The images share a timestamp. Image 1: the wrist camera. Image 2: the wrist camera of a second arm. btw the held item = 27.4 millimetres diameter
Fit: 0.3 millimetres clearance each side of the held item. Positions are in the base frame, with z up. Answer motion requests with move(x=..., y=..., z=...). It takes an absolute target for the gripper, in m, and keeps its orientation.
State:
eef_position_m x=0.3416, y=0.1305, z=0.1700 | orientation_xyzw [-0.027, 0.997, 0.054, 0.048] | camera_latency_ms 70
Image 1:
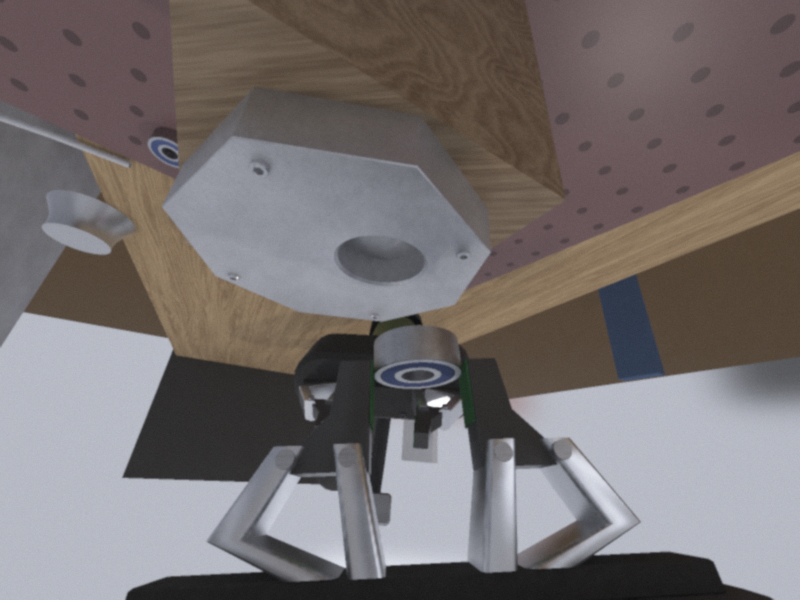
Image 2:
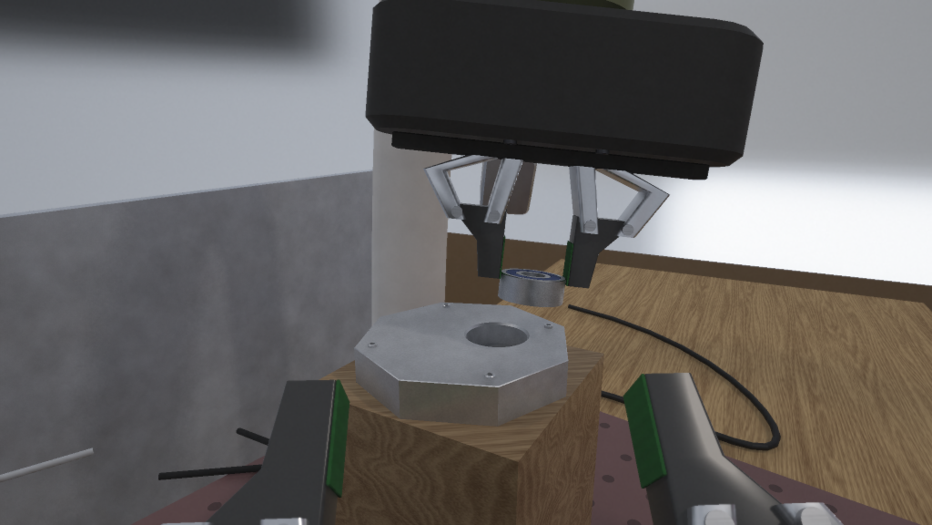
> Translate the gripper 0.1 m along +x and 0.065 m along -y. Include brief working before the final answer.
Now at x=0.3416, y=0.1305, z=0.1700
Move by x=0.1000, y=-0.0650, z=0.0000
x: 0.3416 + 0.1000 = 0.4416
y: 0.1305 - 0.0650 = 0.0655
z: 0.1700 + 0.0000 = 0.1700
=> move(x=0.4416, y=0.0655, z=0.1700)
